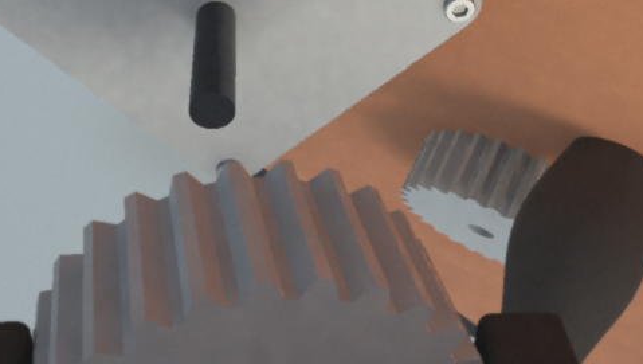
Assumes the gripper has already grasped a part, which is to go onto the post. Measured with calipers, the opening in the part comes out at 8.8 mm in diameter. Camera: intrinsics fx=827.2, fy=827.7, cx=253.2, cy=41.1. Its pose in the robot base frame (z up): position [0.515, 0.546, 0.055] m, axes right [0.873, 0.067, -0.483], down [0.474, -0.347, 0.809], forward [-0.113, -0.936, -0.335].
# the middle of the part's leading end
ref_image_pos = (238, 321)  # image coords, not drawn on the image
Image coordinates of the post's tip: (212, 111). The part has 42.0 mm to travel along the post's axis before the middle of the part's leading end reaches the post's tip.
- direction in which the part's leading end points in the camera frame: [-0.17, -0.48, 0.86]
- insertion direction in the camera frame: [-0.01, -0.58, 0.82]
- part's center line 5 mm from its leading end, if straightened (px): (238, 352)
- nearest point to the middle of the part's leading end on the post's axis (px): (203, 307)
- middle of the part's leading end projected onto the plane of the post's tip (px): (238, 124)

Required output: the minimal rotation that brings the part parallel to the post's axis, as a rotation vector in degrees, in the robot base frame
[8, -7, 1]

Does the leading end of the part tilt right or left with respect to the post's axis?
left

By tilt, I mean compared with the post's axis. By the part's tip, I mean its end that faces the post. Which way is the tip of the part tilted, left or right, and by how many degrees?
Left, 9 degrees

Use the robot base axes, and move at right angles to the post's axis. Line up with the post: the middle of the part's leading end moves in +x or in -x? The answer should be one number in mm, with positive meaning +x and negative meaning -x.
-5.2

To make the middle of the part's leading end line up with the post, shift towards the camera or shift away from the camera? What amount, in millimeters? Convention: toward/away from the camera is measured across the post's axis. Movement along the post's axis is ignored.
towards, 2.9 mm

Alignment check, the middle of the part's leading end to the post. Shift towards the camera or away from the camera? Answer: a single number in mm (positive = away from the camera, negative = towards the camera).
-2.9

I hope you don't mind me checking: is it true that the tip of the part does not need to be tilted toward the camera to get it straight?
No

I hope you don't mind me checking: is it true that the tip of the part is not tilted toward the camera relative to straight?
Yes

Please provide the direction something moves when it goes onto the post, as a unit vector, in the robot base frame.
[-0.38, -0.57, -0.73]
